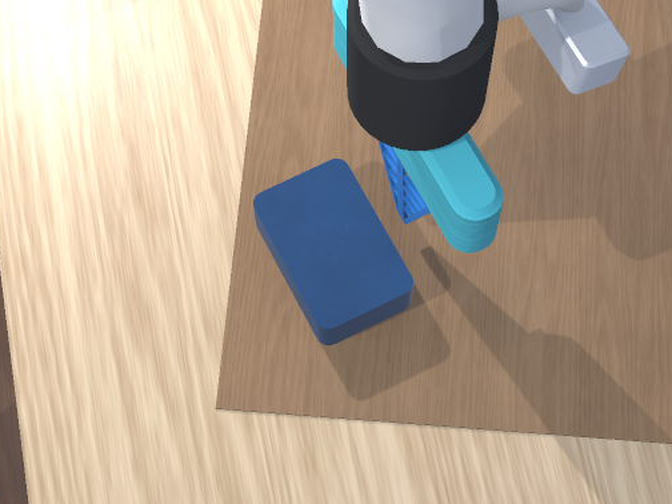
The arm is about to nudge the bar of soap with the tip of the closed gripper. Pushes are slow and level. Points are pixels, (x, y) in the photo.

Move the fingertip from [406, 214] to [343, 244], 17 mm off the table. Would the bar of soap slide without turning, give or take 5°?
Yes.
